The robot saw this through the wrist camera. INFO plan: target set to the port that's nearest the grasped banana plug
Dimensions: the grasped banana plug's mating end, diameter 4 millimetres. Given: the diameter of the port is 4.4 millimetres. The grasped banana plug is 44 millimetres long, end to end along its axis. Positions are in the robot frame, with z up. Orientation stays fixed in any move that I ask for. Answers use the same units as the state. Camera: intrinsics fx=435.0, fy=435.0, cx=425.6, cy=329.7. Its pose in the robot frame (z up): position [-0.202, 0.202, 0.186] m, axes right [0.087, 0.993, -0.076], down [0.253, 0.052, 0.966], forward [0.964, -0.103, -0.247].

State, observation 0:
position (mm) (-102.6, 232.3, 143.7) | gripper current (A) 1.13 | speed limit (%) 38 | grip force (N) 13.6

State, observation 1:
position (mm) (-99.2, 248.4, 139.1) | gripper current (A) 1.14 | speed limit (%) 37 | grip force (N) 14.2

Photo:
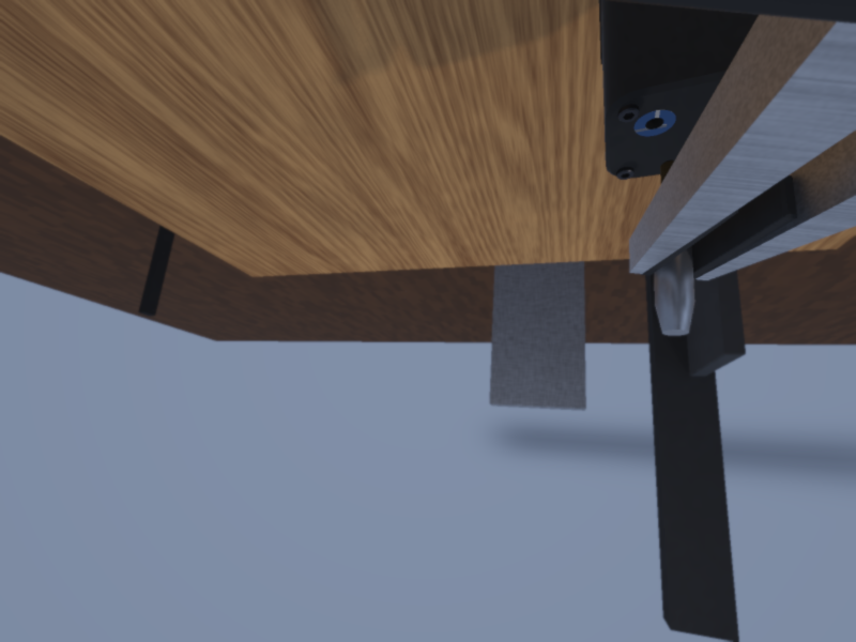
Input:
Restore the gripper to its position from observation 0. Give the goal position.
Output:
(-102.6, 232.3, 143.7)
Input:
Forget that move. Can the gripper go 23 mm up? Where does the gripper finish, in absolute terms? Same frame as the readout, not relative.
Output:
(-99.2, 248.4, 162.1)
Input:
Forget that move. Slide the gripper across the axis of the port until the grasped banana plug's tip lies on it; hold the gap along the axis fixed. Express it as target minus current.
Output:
(0.6, -2.6, 0.0)
